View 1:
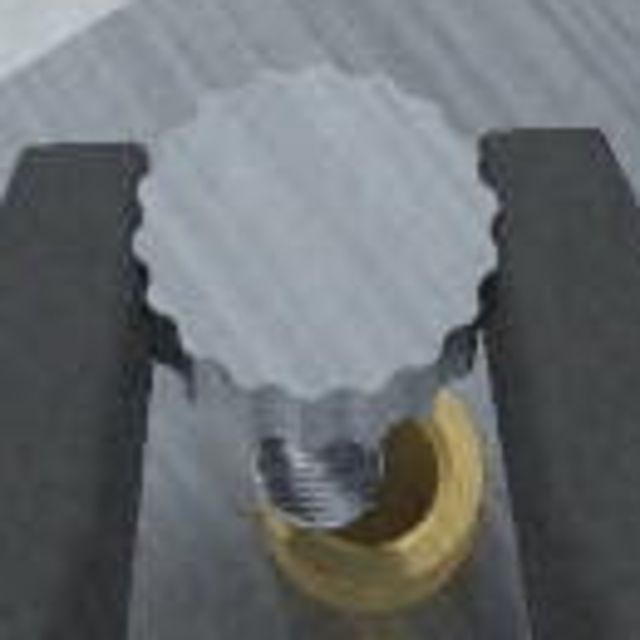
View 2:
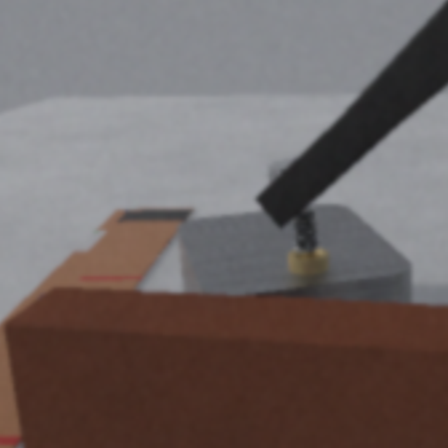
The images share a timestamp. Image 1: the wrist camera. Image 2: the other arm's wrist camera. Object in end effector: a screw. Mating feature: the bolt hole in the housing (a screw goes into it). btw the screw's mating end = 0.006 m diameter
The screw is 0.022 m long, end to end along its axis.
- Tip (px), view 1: (318, 468)
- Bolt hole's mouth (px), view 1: (369, 468)
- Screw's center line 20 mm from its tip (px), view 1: (316, 249)
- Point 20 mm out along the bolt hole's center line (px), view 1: (370, 291)
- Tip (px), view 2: (307, 249)
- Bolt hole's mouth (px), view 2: (308, 254)
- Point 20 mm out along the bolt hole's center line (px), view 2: (304, 176)
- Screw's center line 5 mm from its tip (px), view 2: (304, 230)
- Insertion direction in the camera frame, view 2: [0.06, 0.95, 0.30]
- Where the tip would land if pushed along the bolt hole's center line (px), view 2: (307, 257)
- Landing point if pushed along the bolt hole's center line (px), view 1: (318, 483)
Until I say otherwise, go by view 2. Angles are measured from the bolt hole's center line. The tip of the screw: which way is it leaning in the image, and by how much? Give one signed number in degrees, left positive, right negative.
-4°
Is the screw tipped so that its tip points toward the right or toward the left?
Its tip points toward the right.
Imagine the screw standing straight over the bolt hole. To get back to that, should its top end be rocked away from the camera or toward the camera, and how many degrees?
Toward the camera, 2 degrees.
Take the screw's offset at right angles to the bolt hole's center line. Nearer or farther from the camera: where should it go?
farther
